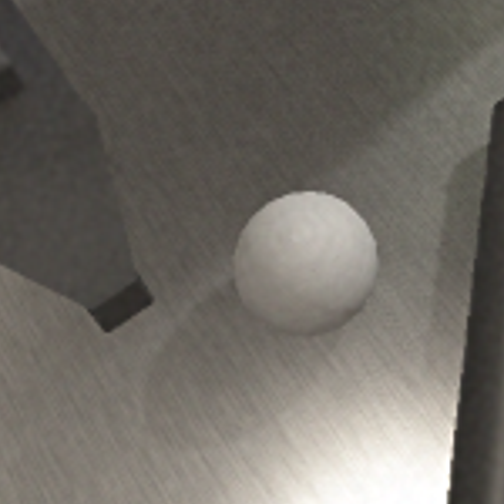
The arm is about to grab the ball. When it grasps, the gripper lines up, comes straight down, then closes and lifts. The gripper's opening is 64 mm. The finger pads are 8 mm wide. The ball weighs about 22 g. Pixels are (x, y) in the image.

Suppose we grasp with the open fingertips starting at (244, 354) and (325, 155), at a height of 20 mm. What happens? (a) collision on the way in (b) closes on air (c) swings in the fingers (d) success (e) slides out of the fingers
d
